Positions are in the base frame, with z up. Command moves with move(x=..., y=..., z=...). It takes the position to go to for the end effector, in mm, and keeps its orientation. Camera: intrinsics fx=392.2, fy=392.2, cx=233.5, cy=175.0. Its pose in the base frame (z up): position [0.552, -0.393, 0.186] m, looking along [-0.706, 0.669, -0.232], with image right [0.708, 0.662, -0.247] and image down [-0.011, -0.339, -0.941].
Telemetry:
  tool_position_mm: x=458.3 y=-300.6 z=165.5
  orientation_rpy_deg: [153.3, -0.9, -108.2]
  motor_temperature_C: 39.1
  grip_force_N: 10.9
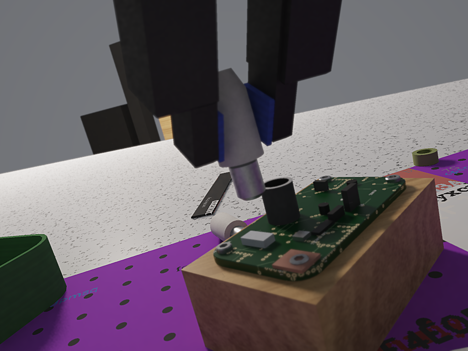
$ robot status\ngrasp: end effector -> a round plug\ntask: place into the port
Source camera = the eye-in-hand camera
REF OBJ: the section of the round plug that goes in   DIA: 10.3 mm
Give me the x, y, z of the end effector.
x=458.3 y=-300.6 z=165.5
